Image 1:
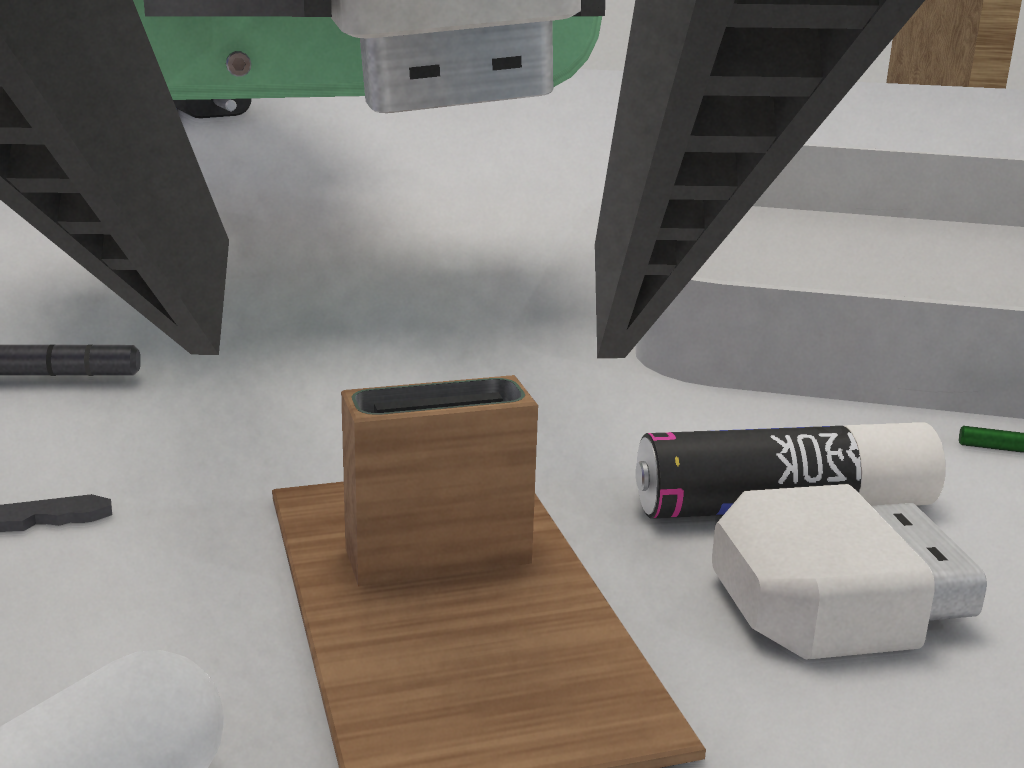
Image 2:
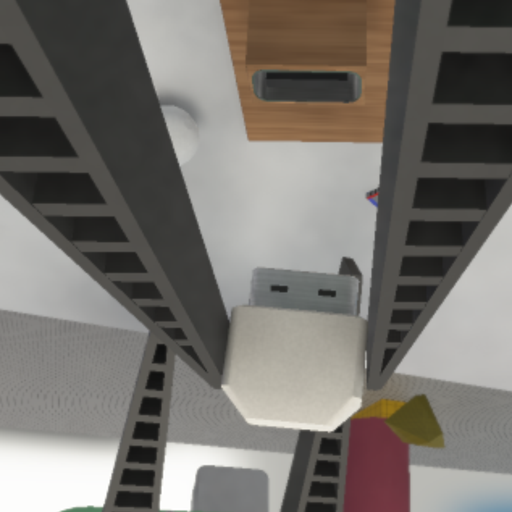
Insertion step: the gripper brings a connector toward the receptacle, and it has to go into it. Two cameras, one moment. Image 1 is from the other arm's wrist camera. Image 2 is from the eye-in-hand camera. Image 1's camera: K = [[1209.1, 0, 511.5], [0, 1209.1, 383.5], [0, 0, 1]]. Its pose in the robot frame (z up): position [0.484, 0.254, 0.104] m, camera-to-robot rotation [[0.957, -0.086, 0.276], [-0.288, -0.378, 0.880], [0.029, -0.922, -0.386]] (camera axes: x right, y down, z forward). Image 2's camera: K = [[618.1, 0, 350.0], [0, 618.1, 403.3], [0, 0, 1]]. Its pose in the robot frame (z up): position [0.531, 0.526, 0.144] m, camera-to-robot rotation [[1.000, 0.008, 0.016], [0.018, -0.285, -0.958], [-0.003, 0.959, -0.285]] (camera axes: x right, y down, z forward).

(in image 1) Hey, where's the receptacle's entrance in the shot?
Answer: [439, 395]

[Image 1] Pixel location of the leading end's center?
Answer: [459, 96]

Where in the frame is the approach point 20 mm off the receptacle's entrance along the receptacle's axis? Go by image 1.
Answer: [439, 263]

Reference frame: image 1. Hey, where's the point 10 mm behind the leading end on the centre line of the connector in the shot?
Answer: [455, 14]

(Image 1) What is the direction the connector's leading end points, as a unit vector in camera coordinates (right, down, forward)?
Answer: [0.03, 0.87, 0.49]

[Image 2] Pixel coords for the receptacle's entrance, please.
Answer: [307, 86]

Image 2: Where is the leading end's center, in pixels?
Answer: [306, 278]

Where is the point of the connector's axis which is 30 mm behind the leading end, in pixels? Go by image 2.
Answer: [291, 411]

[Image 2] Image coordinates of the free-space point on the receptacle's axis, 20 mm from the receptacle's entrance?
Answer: [305, 160]

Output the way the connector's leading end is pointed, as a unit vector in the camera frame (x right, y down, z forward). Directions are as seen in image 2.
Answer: [0.09, -0.98, 0.20]

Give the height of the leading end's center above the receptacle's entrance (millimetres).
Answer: 44.2 mm

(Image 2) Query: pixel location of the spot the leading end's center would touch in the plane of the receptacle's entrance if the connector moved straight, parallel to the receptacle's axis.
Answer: [310, 113]

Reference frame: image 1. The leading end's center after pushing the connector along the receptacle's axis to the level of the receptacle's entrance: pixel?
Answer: [456, 418]

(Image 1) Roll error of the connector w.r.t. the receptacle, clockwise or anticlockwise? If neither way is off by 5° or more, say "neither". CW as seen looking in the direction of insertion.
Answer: neither

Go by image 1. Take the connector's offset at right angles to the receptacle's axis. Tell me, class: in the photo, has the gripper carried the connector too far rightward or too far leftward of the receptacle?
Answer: It has carried it too far rightward.

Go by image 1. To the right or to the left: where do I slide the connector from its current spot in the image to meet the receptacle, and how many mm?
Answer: To the left, 2.4 mm

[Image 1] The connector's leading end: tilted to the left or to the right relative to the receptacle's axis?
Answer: right

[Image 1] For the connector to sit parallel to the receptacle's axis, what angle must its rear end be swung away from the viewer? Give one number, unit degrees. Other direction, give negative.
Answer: 6

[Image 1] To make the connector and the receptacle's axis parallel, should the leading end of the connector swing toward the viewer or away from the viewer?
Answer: toward

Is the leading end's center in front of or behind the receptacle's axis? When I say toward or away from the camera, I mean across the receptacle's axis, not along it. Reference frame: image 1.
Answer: in front

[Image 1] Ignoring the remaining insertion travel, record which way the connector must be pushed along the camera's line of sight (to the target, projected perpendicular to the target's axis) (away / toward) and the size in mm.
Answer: Away, 7.9 mm

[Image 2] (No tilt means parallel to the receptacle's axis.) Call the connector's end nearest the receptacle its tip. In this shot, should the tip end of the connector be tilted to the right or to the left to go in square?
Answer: It should be tilted to the left.

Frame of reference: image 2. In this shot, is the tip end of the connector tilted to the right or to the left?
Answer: It's tilted to the right.

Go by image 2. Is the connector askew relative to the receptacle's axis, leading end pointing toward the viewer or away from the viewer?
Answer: toward

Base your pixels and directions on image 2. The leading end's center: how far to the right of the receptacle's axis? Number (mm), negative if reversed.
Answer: 1.0
